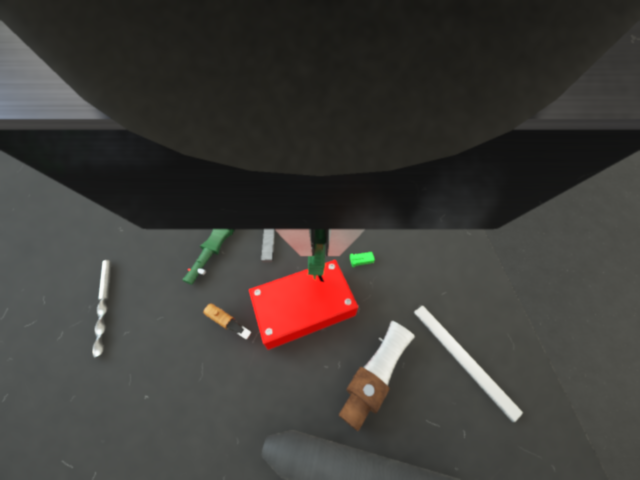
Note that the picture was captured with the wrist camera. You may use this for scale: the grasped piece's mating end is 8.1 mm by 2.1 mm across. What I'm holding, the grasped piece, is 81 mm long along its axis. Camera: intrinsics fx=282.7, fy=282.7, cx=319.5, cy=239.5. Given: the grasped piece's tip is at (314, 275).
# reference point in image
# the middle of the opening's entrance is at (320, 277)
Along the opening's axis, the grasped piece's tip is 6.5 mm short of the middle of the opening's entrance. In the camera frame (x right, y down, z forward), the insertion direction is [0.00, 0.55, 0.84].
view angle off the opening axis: 26°
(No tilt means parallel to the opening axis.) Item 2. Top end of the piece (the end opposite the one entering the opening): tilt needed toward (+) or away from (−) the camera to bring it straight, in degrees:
3°
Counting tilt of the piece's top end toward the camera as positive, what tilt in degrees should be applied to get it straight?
3°
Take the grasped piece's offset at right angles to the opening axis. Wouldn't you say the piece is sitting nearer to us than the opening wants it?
Yes
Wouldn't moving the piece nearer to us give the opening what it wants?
No
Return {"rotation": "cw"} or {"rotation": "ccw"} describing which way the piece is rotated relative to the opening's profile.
{"rotation": "cw"}
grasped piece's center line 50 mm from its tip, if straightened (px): (312, 236)
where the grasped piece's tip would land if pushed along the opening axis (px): (314, 279)
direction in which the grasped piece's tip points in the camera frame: [-0.08, 0.60, 0.80]
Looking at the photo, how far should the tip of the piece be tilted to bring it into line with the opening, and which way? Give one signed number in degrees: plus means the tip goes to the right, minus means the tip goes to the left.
5°
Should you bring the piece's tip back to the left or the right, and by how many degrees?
The right, 5°
